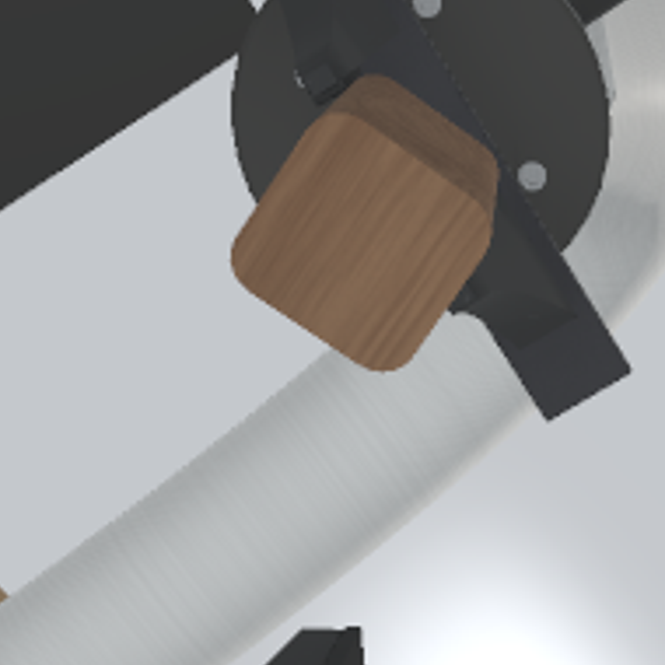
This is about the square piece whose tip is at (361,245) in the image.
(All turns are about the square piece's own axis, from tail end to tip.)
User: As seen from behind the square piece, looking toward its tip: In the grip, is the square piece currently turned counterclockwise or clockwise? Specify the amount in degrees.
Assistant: 23.5° clockwise
